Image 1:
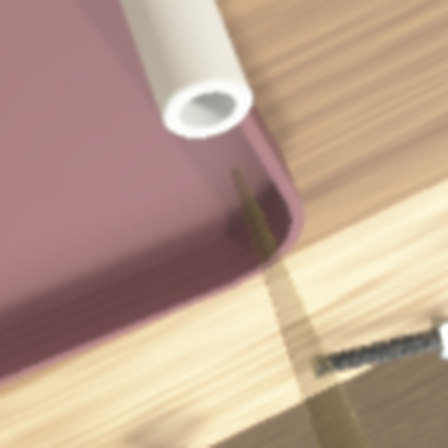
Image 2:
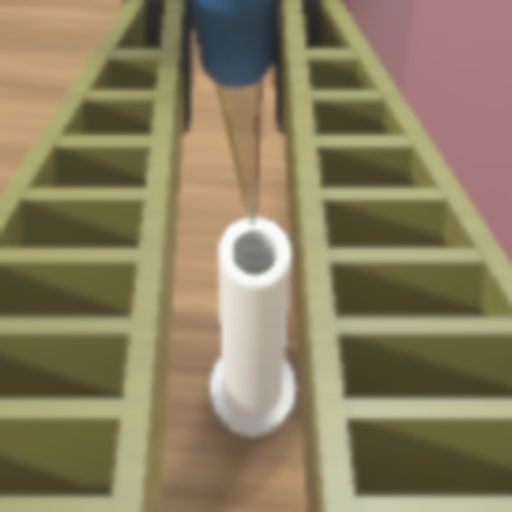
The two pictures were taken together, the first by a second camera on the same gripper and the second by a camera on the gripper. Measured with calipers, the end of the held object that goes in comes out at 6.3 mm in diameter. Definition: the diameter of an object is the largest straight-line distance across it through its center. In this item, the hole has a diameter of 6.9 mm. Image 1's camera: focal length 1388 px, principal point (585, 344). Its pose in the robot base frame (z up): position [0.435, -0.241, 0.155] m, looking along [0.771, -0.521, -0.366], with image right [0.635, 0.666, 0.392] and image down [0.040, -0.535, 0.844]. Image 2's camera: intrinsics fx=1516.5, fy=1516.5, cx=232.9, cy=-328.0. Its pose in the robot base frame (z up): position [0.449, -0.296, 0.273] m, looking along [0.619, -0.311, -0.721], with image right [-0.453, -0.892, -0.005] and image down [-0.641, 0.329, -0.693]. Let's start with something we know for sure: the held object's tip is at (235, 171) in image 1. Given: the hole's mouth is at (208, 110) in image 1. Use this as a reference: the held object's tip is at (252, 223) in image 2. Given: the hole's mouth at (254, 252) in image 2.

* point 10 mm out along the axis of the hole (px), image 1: (234, 179)
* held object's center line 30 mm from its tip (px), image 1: (320, 388)
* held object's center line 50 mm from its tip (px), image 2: (238, 70)
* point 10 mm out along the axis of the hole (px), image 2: (255, 222)
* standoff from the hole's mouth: 8.8 mm
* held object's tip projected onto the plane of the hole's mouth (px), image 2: (252, 249)
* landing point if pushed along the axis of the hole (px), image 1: (212, 110)

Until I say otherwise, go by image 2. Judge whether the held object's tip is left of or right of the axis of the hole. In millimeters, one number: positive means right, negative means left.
-0.4

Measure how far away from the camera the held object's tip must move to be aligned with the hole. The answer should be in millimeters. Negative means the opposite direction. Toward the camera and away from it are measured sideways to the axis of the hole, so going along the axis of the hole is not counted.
-0.4

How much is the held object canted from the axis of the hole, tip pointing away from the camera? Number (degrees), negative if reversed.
5

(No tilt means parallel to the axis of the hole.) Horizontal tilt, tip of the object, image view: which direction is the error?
Right

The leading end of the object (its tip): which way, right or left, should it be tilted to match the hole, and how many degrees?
Left, 2°
